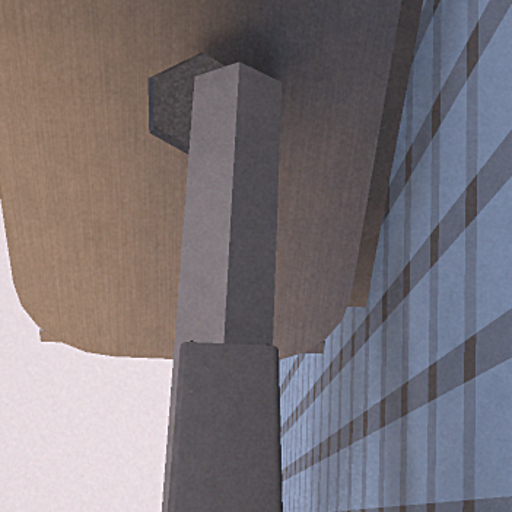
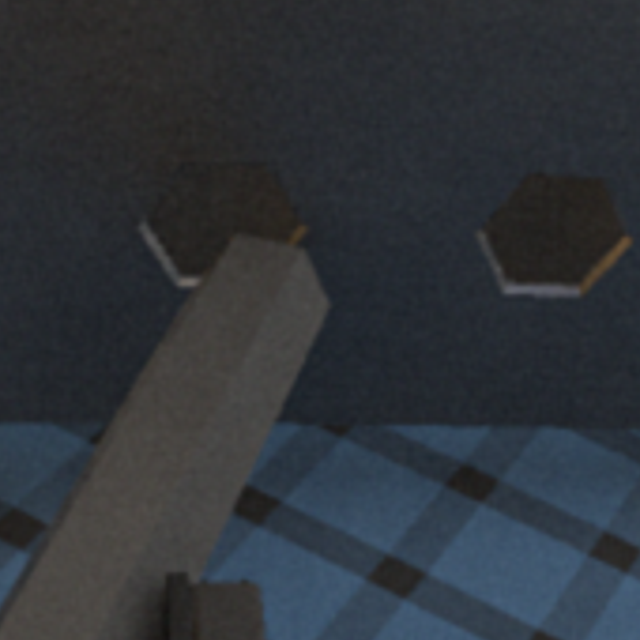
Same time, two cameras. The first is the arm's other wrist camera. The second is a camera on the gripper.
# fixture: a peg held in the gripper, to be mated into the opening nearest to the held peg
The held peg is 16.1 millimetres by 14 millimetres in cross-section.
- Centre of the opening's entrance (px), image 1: (200, 109)
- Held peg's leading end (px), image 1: (237, 96)
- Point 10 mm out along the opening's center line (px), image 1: (198, 140)
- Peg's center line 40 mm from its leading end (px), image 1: (225, 312)
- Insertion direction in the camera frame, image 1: [0.00, -0.72, 0.69]
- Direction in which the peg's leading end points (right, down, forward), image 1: [0.04, -0.92, 0.38]
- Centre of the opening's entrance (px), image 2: (222, 226)
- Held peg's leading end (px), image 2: (265, 289)
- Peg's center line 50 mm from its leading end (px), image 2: (115, 564)
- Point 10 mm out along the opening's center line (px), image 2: (228, 274)
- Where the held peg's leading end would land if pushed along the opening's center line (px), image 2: (262, 268)
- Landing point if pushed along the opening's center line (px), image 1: (237, 83)
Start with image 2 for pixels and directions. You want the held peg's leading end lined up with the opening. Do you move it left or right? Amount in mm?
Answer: Left, 4.1 mm
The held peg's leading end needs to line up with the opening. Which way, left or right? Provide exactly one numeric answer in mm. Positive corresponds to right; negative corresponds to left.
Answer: -4.1
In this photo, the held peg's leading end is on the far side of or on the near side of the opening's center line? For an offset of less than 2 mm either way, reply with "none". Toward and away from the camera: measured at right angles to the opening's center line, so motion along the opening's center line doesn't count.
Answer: Far side
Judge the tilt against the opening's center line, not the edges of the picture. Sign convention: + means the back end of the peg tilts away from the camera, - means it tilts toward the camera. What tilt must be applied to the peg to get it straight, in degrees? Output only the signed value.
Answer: +5
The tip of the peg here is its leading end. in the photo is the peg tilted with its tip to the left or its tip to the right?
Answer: right
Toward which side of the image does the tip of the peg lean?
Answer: Right
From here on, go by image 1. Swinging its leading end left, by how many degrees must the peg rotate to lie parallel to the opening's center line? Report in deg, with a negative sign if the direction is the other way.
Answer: 1
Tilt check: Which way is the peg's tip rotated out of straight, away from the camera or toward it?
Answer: The tip is rotated 21° toward the camera.
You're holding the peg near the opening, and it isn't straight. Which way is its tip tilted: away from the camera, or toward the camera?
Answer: toward
